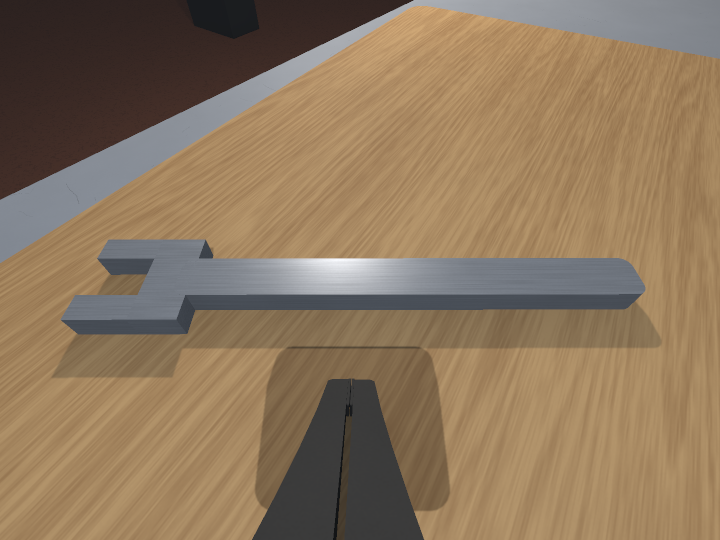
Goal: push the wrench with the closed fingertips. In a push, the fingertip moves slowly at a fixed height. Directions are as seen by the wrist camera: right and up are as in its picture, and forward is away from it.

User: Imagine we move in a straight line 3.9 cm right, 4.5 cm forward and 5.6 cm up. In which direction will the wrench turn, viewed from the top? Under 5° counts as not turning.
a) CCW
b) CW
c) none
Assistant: a

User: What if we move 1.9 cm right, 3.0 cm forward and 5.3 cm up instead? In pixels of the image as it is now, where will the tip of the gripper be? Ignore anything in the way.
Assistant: (397, 238)

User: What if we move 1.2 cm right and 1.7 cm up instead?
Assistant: (384, 334)
